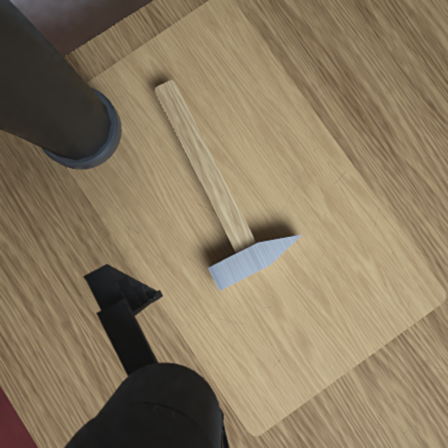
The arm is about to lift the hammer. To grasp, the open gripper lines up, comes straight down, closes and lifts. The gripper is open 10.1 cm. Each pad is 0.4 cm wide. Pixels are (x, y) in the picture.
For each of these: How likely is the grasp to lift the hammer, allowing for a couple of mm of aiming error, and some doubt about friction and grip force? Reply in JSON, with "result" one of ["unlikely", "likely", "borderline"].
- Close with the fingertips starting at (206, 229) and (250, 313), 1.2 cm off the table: {"result": "likely"}
